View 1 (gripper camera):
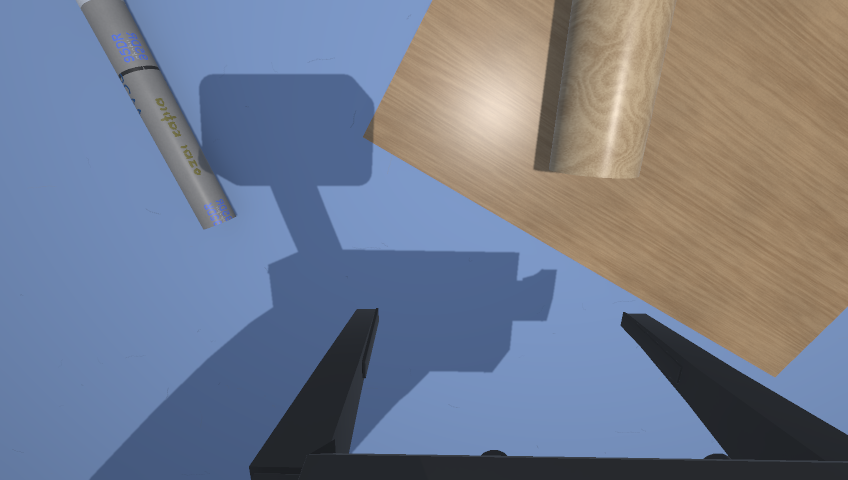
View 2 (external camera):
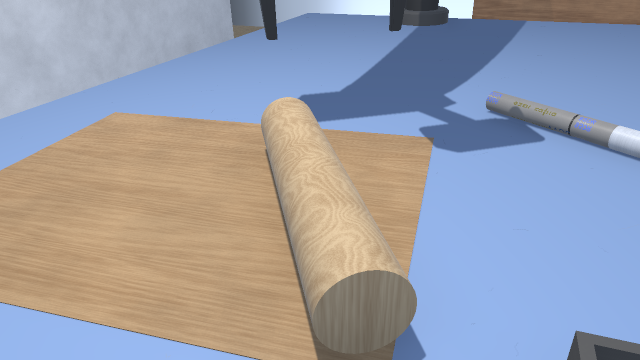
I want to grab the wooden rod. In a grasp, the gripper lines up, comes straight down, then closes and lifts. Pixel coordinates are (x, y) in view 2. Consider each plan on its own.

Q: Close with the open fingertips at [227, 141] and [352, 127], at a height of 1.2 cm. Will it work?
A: Yes

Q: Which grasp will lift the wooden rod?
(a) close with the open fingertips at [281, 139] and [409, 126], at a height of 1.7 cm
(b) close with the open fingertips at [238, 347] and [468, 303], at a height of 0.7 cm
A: (b)

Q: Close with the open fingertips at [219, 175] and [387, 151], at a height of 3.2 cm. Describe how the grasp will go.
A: It slips out of the fingers as they lift.

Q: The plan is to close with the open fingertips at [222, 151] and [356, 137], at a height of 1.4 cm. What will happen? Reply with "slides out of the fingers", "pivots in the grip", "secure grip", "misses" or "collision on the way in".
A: secure grip

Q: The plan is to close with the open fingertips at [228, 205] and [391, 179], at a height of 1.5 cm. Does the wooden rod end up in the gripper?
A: Yes.

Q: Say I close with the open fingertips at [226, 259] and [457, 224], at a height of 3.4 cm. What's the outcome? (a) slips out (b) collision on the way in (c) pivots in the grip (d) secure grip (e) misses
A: a
